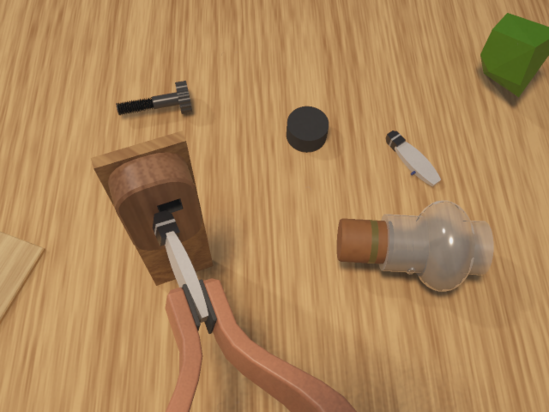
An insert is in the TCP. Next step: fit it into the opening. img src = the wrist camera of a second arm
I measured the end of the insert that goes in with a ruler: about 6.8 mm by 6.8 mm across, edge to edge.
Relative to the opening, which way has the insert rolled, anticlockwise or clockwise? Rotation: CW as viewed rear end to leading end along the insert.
clockwise

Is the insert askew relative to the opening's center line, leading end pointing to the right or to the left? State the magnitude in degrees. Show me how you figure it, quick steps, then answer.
Leading end at (159, 214)
30 mm back along its center line: (191, 289)
If it were straight, that would be at (184, 290)
The difference has a component of 7.1 px to the right
At about 3.03 px/mm, that's 7.1 / 3.03 = 2.3 mm
Its rear end leans asin(2.3 / 30) = 4° that way, so its leading end points to the left
Final answer: 4° left

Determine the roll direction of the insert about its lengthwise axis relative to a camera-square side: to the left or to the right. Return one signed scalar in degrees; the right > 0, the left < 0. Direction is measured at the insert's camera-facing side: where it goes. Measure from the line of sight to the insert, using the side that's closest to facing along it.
14

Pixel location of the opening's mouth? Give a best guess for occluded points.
(170, 207)

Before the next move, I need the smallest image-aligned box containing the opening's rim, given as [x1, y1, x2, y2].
[157, 199, 182, 215]

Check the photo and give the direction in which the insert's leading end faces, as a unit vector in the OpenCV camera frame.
[-0.43, -0.83, 0.36]

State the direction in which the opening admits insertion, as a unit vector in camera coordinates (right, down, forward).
[-0.36, -0.84, 0.41]

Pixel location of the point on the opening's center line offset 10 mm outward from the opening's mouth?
(178, 231)

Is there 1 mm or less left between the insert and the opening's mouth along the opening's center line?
yes

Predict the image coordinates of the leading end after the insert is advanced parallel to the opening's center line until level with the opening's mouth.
(159, 214)

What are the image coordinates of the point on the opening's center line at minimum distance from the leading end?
(170, 208)
